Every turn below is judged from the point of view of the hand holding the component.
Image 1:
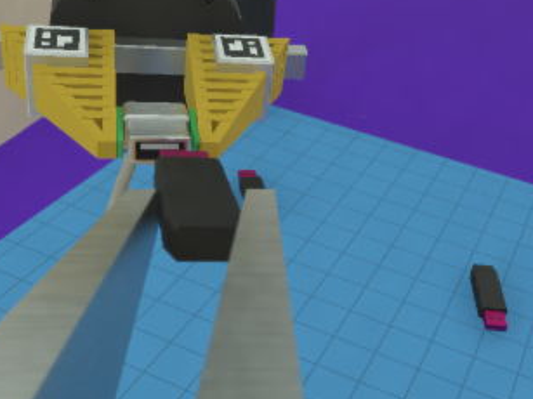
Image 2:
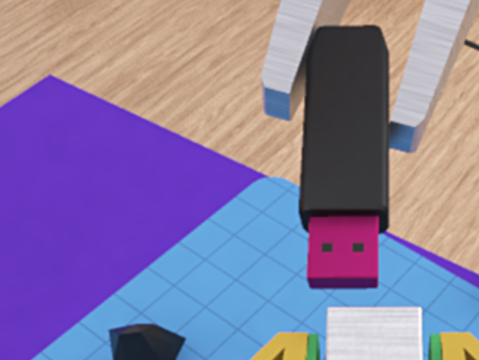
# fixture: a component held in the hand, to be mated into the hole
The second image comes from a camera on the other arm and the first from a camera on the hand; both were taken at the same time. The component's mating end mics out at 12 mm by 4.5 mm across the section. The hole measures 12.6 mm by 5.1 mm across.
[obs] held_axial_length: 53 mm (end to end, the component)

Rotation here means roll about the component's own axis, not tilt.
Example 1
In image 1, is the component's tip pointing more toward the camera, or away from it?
Away
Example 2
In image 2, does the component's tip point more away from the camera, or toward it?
Toward
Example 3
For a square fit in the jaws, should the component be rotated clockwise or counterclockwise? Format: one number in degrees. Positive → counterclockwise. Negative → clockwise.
7
